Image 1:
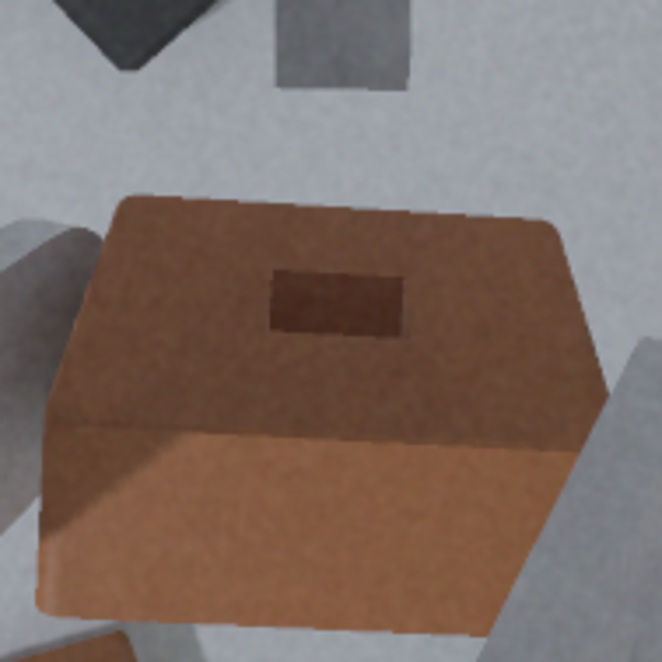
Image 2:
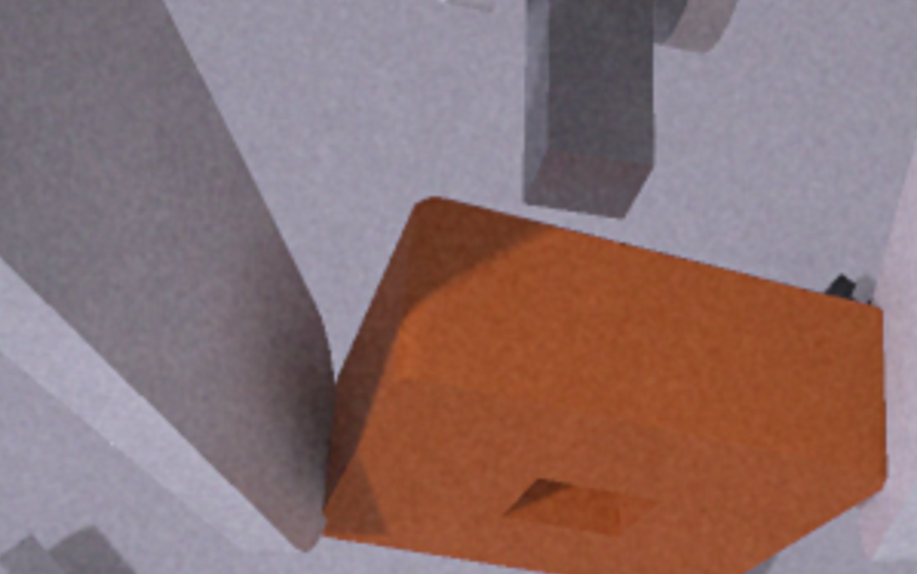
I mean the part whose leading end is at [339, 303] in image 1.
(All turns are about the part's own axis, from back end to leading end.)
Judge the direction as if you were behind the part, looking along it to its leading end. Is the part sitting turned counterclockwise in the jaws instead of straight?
no

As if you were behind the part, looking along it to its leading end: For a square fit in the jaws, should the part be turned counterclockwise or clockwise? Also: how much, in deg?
22 degrees counterclockwise
